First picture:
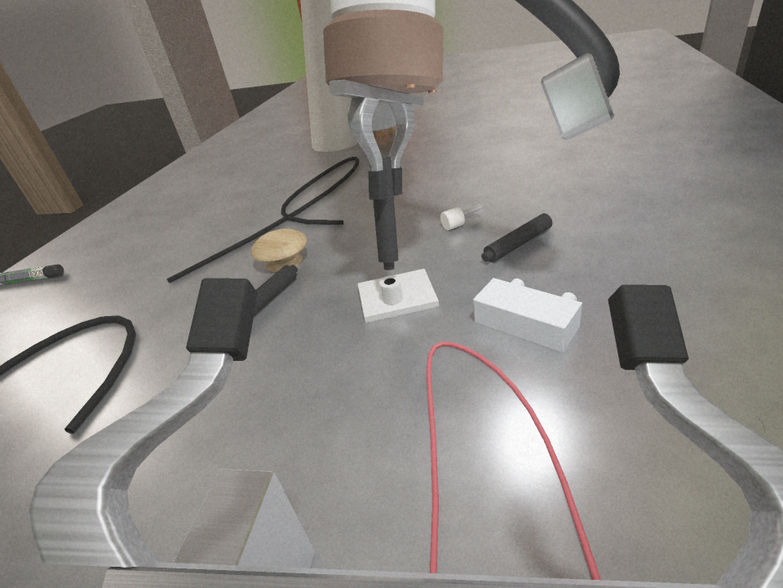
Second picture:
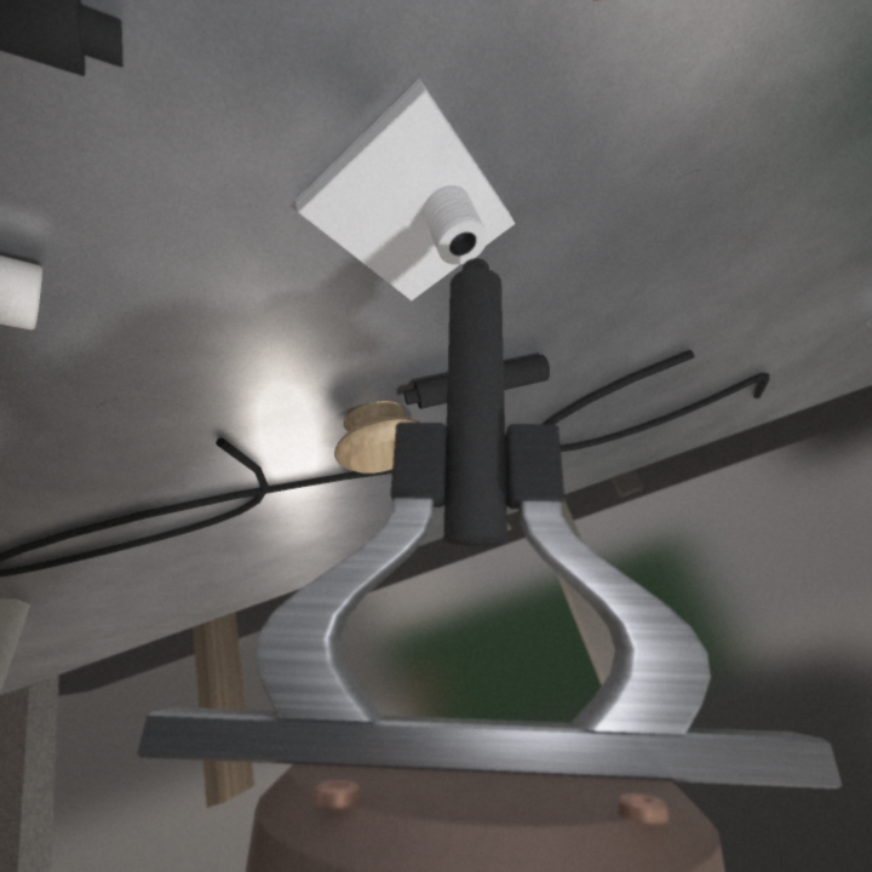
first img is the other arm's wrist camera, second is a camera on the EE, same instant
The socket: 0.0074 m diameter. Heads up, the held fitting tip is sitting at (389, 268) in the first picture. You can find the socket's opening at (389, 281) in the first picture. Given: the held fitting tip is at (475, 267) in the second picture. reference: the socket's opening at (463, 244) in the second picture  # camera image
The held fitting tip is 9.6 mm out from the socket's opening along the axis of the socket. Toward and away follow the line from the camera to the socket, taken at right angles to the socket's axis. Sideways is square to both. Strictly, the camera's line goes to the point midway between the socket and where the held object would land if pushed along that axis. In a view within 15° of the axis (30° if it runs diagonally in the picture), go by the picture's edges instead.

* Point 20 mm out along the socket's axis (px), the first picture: (384, 254)
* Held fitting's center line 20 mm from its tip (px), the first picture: (386, 236)
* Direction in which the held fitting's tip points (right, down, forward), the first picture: [0.08, 0.95, 0.29]
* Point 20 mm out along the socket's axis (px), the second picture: (489, 302)
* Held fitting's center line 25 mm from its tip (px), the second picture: (475, 356)
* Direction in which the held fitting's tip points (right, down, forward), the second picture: [0.03, -0.93, 0.36]
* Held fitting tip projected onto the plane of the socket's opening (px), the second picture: (463, 240)
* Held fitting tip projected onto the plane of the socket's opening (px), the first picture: (391, 281)

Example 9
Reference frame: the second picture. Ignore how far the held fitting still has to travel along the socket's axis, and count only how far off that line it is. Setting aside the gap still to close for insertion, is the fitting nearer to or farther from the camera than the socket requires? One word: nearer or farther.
nearer

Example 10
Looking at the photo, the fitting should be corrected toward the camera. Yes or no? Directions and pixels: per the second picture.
No

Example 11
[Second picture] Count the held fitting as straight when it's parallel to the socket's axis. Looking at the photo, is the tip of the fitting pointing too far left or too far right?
It's pointing too far right.

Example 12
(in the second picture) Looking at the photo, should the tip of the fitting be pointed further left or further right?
It should be pointed further left.
